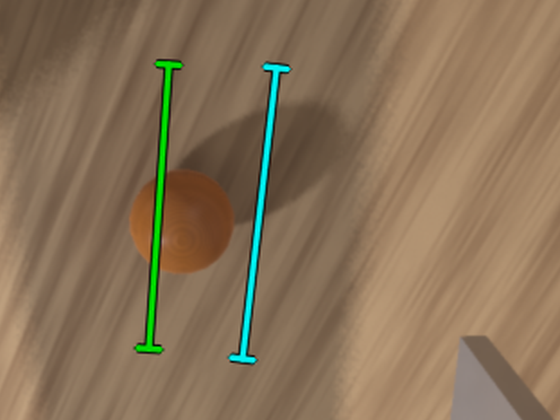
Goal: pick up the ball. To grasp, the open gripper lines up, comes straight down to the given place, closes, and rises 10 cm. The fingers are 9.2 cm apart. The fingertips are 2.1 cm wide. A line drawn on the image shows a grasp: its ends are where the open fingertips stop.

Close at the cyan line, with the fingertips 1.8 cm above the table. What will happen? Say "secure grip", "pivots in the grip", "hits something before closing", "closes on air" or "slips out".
slips out
